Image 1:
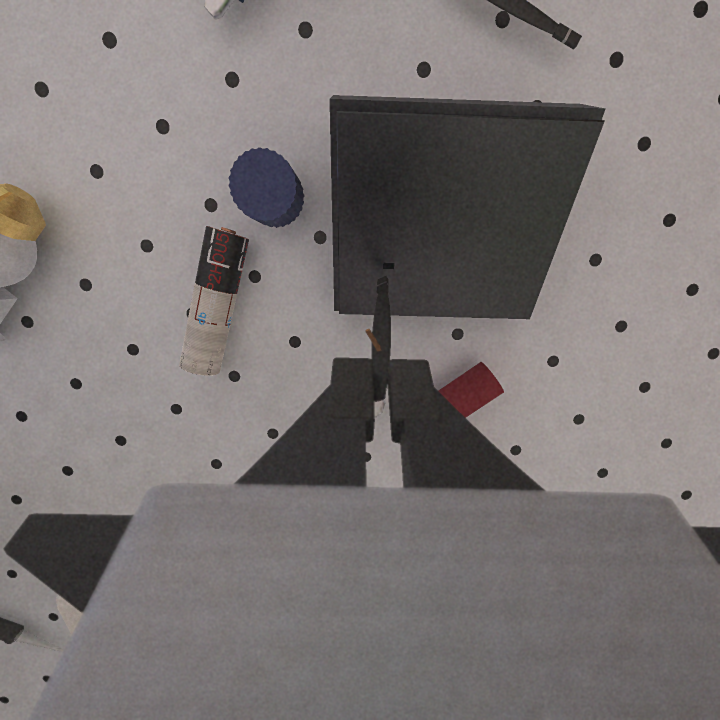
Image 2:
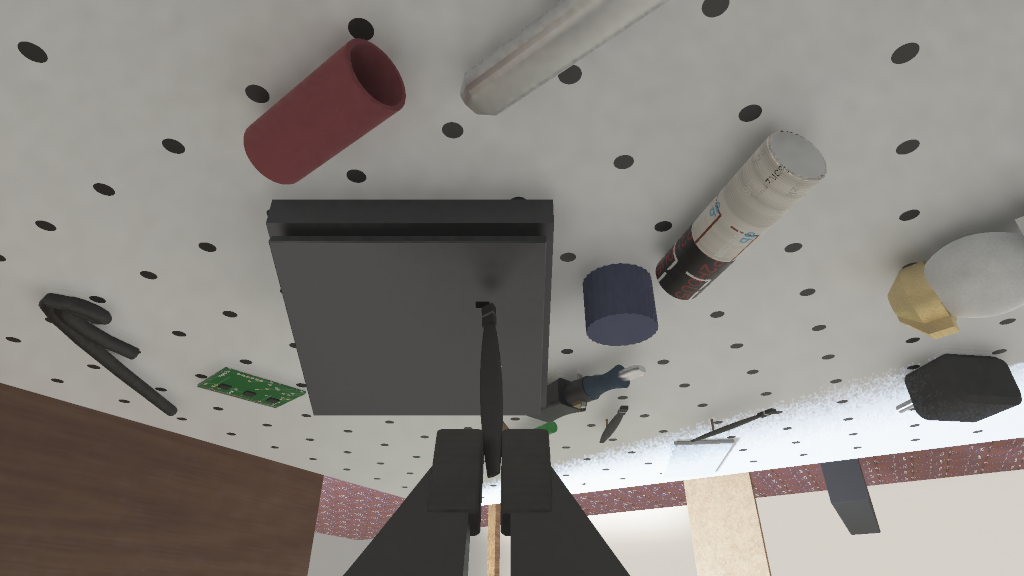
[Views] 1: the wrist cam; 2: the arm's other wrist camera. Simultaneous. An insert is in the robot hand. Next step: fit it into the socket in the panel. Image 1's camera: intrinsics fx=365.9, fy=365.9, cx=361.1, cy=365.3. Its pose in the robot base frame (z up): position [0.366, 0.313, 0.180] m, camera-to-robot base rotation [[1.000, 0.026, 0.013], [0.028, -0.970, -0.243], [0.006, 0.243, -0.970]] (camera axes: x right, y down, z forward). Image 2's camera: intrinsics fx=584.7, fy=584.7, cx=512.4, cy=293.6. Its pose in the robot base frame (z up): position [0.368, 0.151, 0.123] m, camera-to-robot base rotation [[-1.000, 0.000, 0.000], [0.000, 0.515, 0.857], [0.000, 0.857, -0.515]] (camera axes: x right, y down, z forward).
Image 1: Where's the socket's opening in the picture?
[388, 265]
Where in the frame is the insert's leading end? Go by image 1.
[383, 279]
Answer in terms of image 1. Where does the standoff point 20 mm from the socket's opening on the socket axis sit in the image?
[391, 289]
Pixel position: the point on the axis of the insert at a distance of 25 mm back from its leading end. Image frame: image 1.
[382, 313]
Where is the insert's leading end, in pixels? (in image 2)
[488, 307]
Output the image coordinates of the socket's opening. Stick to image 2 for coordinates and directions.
[482, 304]
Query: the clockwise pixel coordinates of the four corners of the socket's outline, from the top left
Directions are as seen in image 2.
[475, 301], [489, 301], [489, 308], [475, 308]
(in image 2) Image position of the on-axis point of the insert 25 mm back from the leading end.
[490, 356]
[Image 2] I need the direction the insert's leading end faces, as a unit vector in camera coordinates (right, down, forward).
[-0.05, -0.54, 0.84]
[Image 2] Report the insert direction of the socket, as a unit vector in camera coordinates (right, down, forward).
[0.00, -0.55, 0.83]
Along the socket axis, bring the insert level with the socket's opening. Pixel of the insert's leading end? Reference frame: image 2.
[489, 296]
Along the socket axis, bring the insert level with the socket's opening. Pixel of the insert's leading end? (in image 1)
[382, 273]
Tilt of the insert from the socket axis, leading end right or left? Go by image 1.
right
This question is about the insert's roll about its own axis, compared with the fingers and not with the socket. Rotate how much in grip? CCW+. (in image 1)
-29°
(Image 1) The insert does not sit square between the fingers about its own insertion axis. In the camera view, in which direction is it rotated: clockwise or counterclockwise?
Counterclockwise
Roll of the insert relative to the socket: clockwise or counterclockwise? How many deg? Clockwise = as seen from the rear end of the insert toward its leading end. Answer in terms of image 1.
29 deg counterclockwise
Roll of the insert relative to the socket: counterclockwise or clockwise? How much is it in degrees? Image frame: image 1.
29 deg counterclockwise
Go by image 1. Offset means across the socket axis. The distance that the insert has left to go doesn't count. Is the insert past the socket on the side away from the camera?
Yes
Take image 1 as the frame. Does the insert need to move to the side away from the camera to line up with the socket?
No
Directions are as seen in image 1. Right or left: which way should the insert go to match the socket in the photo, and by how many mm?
Right, 2.8 mm
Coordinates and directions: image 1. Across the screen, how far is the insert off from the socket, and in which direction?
2.8 mm to the left
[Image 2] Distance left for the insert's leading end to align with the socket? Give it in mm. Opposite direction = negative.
2.1
